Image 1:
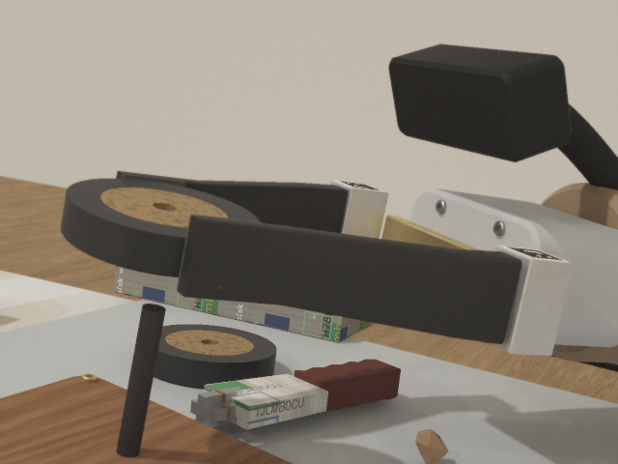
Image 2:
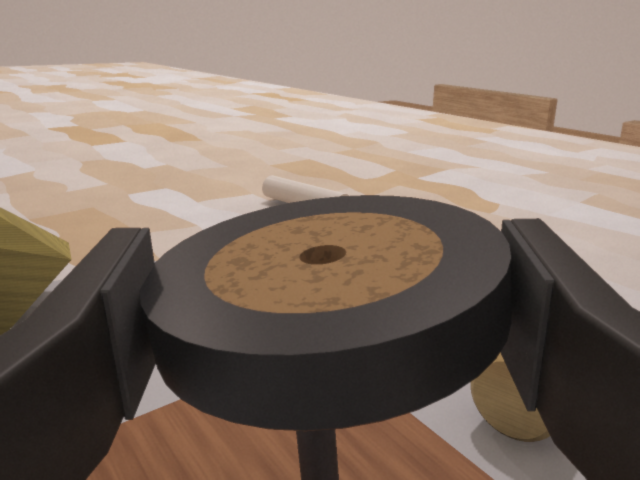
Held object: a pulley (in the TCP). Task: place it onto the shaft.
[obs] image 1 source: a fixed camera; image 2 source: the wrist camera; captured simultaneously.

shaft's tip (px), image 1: [154, 307]
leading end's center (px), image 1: [158, 244]
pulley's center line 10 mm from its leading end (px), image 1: [164, 212]
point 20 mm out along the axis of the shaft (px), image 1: [165, 243]
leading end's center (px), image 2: [331, 319]
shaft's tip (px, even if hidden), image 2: [314, 411]
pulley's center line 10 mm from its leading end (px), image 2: [324, 264]
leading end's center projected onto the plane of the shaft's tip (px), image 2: [337, 408]
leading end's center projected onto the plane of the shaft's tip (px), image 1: [147, 302]
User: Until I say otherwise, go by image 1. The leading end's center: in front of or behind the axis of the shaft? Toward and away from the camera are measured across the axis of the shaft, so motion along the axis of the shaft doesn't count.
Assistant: behind
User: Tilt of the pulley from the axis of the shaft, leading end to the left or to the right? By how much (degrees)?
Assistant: 0 degrees
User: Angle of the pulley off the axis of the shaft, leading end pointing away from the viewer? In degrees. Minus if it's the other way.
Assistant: 3
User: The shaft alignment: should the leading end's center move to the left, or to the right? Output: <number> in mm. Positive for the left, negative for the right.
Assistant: -2.1
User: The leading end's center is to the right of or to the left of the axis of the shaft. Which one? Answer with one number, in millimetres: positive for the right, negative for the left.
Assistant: -2.1
